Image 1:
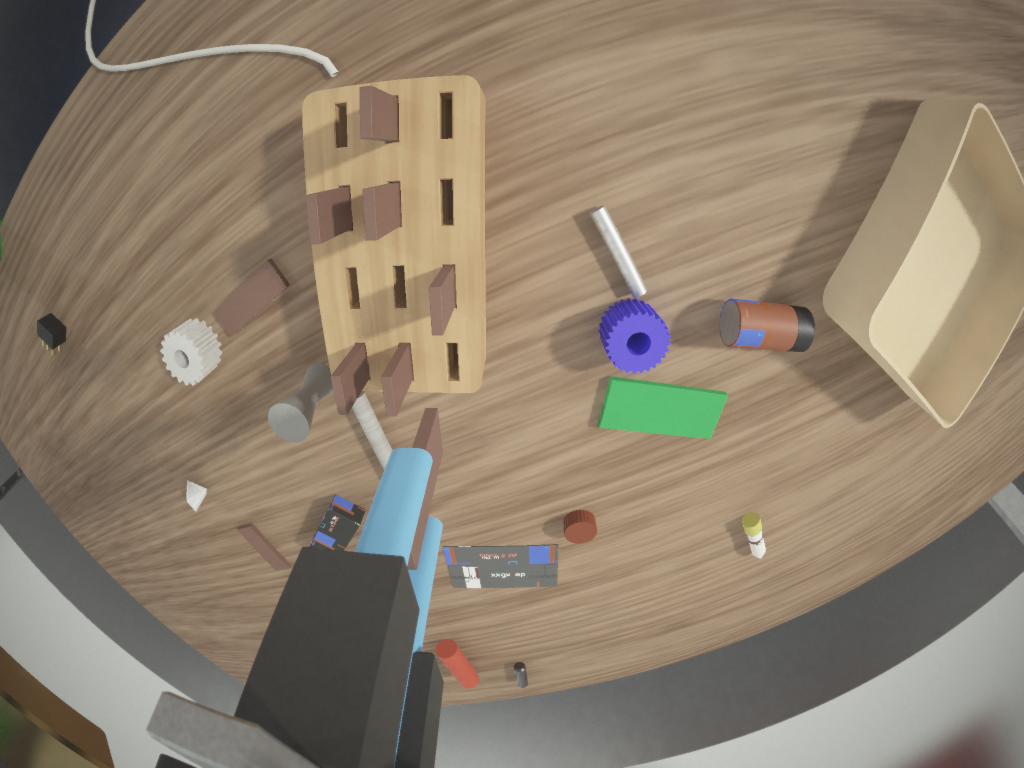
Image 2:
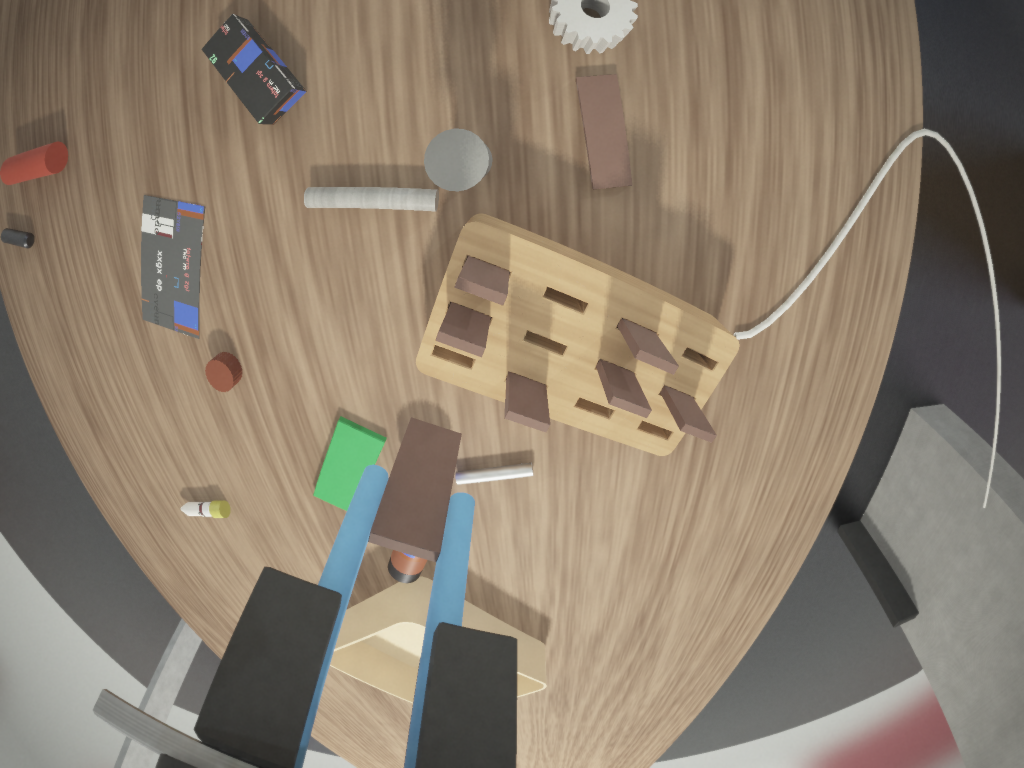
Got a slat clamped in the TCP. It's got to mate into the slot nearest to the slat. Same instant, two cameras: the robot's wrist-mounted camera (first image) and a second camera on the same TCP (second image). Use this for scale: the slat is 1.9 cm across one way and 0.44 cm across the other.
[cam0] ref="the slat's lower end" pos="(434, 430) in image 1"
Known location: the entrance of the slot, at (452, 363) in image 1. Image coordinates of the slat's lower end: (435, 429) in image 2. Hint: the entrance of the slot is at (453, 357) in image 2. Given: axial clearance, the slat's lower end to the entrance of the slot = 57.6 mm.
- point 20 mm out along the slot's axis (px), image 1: (446, 383)
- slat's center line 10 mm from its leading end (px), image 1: (429, 446)
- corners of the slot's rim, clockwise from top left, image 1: (445, 343), (457, 343), (458, 381), (448, 381)
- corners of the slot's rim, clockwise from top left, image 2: (434, 345), (474, 359), (471, 368), (431, 354)
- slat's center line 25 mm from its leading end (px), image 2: (422, 475)
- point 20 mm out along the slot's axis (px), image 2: (446, 377)
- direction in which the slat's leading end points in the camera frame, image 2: [0.01, -0.48, 0.88]
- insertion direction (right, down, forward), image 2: [0.01, -0.48, 0.88]
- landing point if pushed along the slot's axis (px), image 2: (455, 360)
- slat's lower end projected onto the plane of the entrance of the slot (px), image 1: (454, 360)
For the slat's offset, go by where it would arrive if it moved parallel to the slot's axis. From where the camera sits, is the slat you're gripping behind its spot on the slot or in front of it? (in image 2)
Behind
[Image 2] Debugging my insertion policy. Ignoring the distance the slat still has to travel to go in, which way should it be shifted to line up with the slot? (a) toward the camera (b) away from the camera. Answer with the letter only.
a
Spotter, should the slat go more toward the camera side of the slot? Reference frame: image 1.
No
